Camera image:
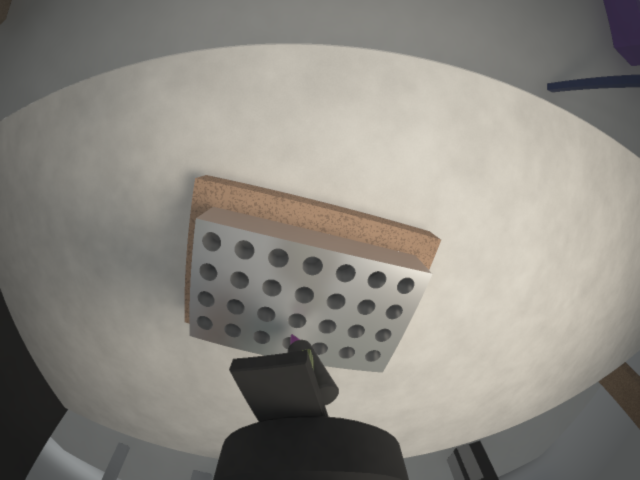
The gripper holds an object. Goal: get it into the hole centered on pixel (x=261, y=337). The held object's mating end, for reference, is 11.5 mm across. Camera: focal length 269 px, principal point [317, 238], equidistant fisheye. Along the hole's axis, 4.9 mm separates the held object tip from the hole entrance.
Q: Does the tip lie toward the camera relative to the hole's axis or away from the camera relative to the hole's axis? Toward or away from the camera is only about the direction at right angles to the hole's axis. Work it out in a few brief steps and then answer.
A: Tip at [292, 335], hole at [261, 337]
Gap along the axis ≈ 4.9 mm
Pushed straight in, it lands at [292, 331]
Its miss has a component of 11.1 px toward the camera
Scale that way ≈ 1.09 px/mm
Offset = 11.1 / 1.09 = 10.2 mm
=> Toward

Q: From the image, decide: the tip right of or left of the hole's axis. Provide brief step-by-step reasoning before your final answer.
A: Tip at [292, 335], hole at [261, 337]
Gap along the axis ≈ 4.9 mm
Pushed straight in, it lands at [292, 331]
Its miss has a component of 29.7 px right
Scale that way ≈ 1.44 px/mm
Offset = 29.7 / 1.44 = 20.6 mm
=> Right

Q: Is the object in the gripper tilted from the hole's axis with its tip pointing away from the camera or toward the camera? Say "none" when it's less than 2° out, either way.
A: Away
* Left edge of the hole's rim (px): [252, 335]
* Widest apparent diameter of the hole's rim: 18 px
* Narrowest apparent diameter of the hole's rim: 13 px
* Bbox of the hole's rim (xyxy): [252, 330, 270, 343]
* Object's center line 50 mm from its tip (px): [317, 382]
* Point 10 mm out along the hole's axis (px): [259, 346]
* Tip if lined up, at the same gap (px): [260, 341]
